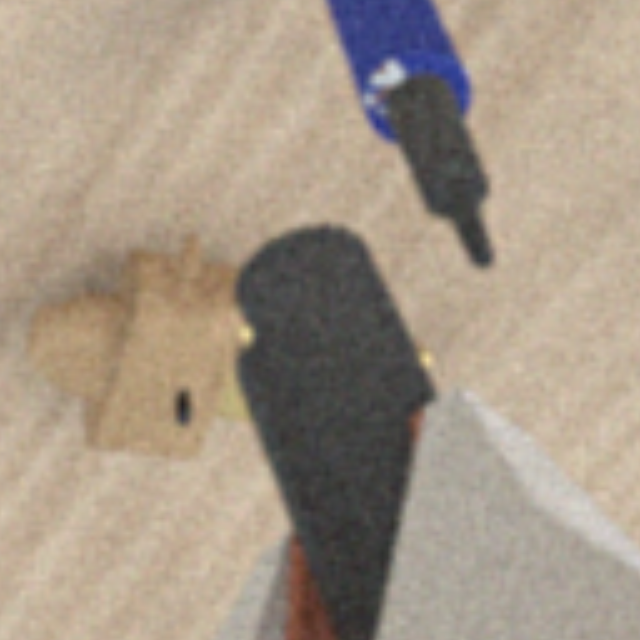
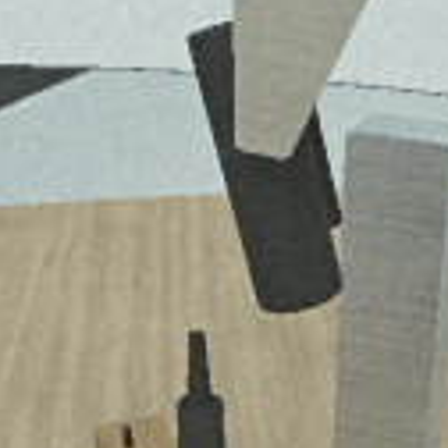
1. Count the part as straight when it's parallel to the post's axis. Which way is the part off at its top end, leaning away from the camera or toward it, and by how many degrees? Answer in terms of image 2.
Away from the camera, 3°
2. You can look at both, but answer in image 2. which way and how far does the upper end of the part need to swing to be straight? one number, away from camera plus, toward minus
-3°
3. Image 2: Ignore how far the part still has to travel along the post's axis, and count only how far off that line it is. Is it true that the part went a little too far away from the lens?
Yes
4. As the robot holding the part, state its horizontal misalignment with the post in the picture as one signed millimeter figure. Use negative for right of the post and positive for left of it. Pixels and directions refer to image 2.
-15 mm
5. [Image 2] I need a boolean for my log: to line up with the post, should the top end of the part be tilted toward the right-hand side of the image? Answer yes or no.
yes
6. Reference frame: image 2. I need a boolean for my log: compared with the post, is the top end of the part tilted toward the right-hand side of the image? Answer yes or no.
no
